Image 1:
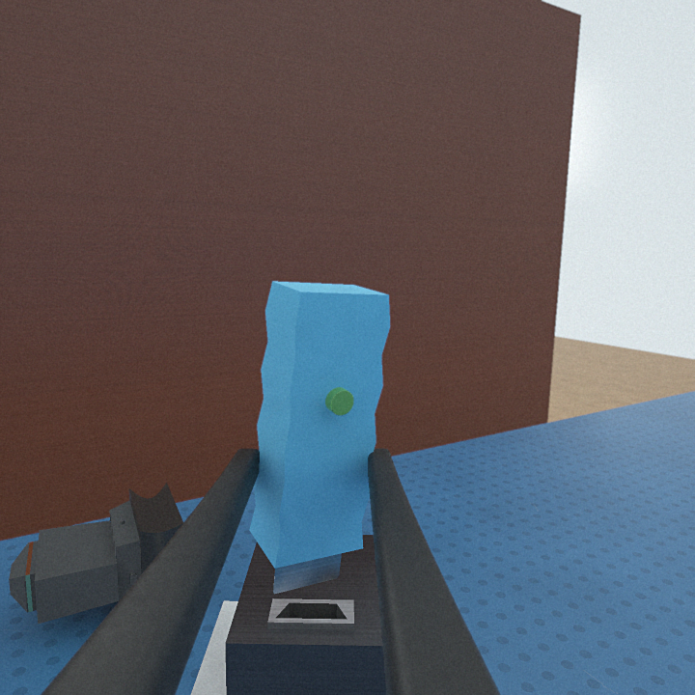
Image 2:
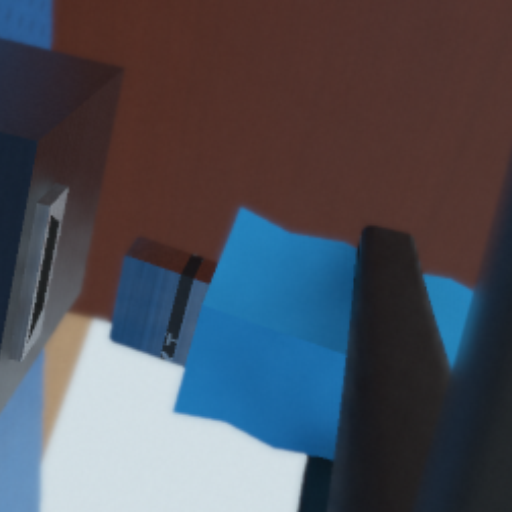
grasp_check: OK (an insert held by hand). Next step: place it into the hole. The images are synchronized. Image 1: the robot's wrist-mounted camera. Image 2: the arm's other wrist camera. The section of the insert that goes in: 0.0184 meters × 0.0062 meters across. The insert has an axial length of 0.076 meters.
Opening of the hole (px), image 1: (312, 610)
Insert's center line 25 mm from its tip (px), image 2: (302, 345)
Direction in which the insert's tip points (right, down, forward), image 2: [-0.94, -0.32, 0.05]
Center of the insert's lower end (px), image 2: (123, 282)
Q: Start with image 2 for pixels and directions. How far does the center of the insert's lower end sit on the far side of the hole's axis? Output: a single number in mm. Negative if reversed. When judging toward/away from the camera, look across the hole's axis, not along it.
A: -4
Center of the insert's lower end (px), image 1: (301, 579)
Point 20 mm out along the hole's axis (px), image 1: (312, 541)
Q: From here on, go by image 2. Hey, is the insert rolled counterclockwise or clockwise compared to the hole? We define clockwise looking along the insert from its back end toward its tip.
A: Counterclockwise
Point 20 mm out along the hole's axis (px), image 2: (188, 308)
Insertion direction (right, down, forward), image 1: [-0.02, 0.98, 0.17]
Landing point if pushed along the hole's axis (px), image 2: (42, 262)
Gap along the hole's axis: 11 mm
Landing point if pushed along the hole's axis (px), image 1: (301, 617)
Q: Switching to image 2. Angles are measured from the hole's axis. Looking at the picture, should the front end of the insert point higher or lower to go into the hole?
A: lower
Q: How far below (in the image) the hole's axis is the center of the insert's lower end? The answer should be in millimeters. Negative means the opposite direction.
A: -1
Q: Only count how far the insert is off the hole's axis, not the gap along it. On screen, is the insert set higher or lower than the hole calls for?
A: higher
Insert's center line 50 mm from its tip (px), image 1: (319, 394)
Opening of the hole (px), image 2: (45, 273)
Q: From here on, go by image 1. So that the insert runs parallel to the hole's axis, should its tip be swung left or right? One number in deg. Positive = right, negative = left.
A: 5
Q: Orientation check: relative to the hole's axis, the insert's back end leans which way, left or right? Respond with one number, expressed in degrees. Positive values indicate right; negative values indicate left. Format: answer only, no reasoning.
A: 5
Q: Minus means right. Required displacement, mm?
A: -3 mm
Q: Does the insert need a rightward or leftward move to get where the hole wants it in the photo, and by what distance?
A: Rightward, 3 mm
